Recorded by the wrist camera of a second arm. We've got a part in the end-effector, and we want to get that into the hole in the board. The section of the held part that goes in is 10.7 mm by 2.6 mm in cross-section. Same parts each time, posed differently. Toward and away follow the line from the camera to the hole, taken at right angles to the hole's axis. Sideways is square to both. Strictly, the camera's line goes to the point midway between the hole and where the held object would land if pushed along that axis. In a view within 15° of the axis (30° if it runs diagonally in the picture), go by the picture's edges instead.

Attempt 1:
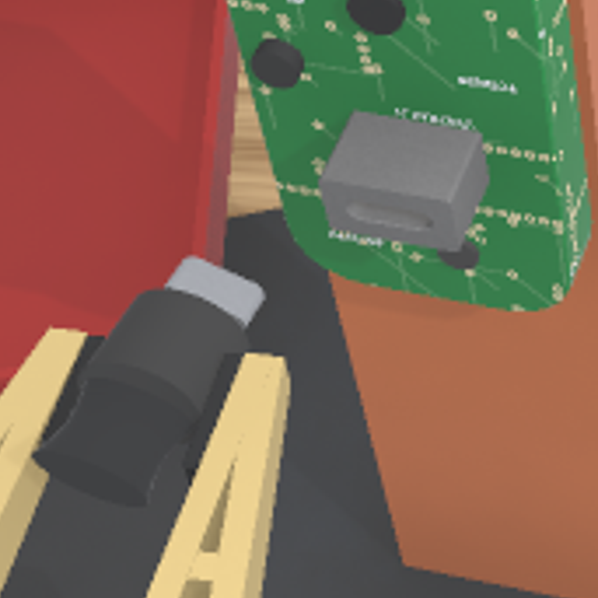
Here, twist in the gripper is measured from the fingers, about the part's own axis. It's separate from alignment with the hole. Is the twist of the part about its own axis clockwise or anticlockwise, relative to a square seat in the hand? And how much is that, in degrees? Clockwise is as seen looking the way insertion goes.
21° clockwise
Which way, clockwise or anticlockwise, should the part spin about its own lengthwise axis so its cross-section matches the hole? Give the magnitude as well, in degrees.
22° anticlockwise
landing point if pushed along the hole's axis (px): [295, 141]

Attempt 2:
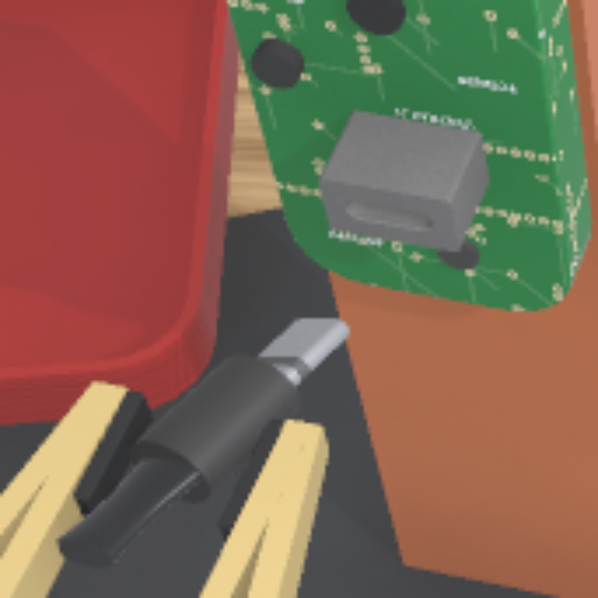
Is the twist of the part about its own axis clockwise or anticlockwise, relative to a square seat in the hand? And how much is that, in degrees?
31° anticlockwise
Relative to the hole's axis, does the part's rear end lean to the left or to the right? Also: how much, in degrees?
19° left
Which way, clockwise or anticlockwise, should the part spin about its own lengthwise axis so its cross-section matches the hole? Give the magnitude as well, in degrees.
31° clockwise
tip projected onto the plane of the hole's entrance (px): [379, 209]

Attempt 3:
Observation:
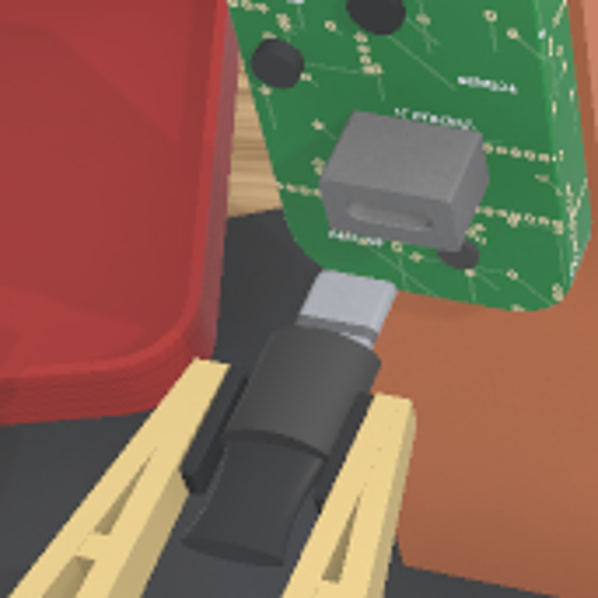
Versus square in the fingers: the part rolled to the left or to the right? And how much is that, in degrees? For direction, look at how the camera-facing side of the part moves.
0°
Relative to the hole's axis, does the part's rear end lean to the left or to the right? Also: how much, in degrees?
0°
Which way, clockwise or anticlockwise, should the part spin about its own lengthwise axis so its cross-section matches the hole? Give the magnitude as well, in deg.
0°
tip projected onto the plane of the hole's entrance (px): [389, 216]

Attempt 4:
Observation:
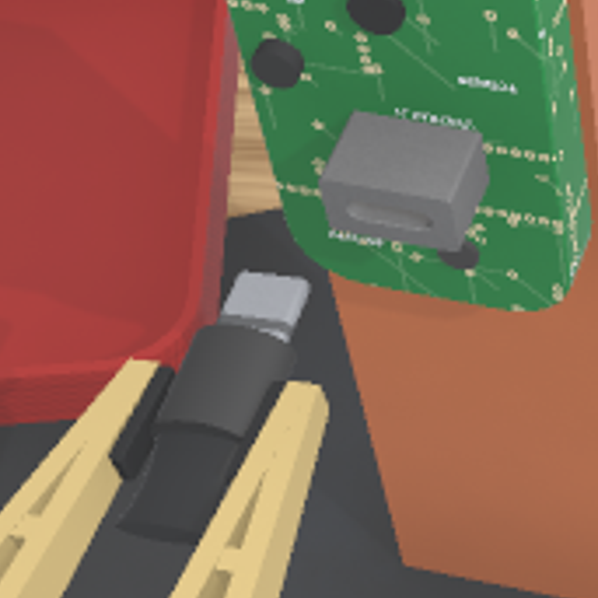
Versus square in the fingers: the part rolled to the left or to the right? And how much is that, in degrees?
4° right
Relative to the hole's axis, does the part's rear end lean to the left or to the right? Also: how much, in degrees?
2° right
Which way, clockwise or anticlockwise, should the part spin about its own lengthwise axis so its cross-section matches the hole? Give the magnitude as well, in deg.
3° clockwise
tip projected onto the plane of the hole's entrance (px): [276, 278]

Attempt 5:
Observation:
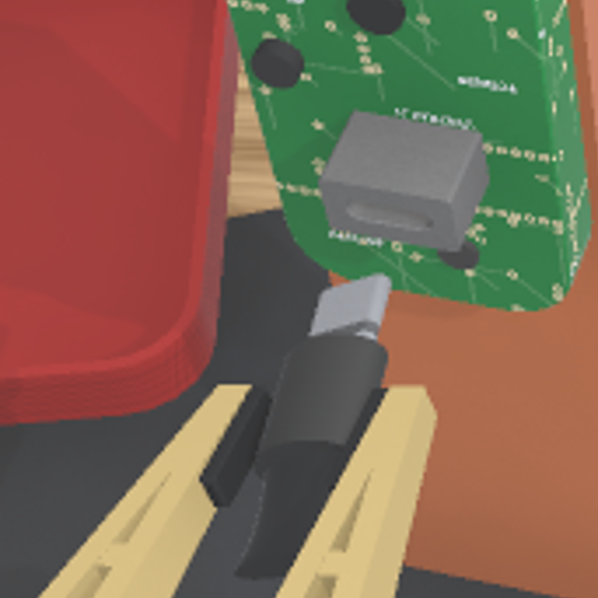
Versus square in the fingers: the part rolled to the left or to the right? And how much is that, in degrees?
14° left
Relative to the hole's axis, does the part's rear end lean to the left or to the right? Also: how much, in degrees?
7° right
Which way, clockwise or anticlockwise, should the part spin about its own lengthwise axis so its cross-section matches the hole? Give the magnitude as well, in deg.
28° clockwise
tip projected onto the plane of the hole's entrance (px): [389, 217]
